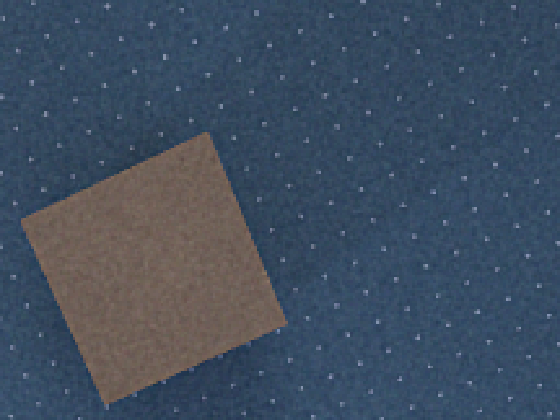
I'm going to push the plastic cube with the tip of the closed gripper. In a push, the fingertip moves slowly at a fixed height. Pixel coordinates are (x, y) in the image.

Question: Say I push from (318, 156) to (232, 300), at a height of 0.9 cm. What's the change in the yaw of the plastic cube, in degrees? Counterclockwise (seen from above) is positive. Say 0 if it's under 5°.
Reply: -44
